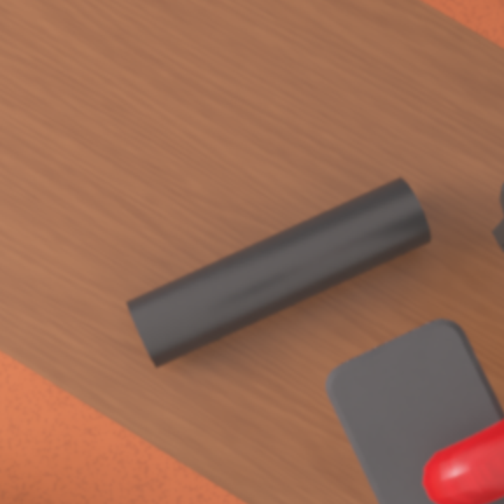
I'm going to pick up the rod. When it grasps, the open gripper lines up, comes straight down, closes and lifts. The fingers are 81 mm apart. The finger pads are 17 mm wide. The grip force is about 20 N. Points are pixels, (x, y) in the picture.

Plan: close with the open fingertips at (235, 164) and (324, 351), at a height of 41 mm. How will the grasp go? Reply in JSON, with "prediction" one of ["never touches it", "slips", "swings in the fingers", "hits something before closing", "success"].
{"prediction": "never touches it"}
